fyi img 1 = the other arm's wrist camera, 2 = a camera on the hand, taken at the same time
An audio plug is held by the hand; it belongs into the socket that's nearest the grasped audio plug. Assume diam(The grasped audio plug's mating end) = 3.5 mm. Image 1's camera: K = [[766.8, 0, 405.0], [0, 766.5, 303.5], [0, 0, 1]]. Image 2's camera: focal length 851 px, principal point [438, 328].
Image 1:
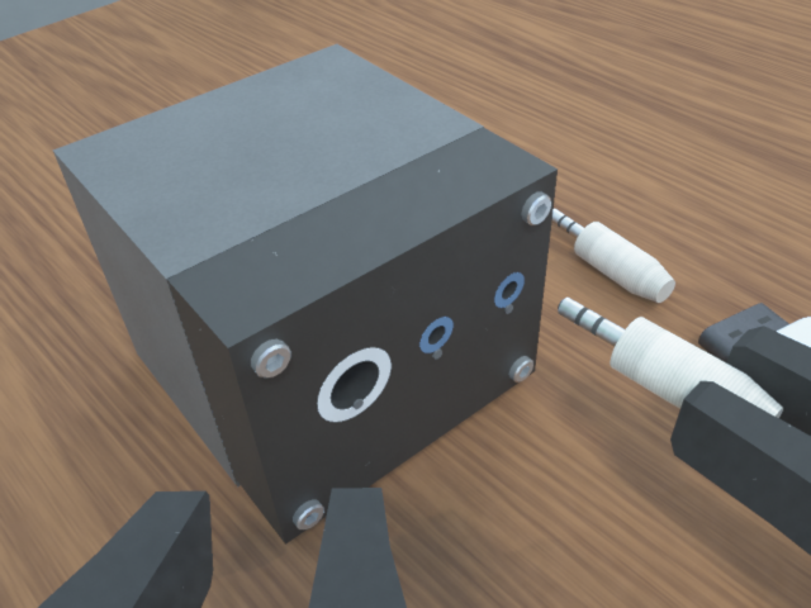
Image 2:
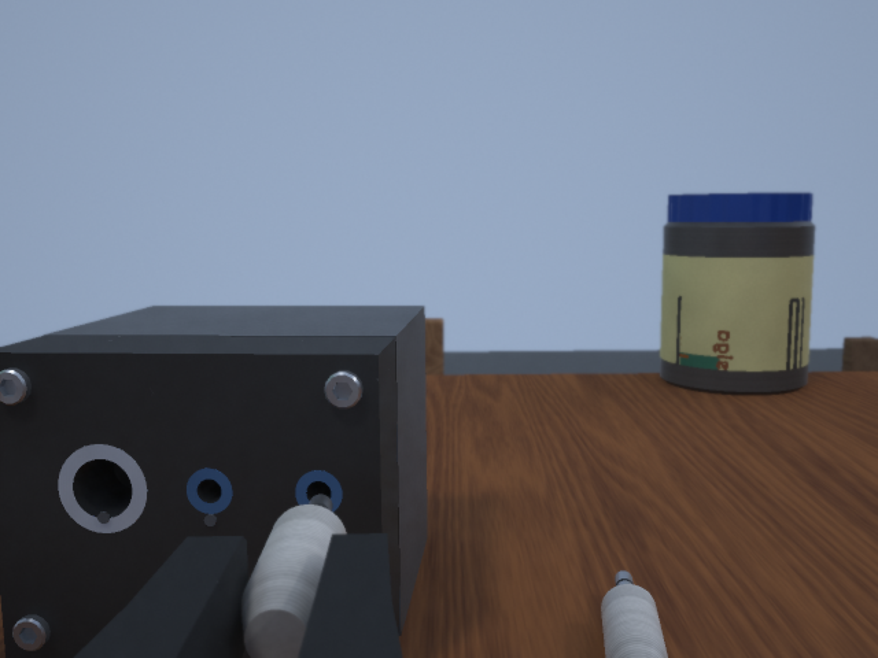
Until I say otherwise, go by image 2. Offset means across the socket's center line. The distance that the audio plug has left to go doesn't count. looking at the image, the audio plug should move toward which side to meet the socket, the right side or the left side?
the left side

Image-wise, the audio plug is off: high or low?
High

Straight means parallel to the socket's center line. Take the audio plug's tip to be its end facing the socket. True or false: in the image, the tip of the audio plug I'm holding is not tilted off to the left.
False

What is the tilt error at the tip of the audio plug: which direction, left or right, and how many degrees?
Left, 6°

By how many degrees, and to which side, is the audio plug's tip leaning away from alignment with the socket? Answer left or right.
6 degrees, left
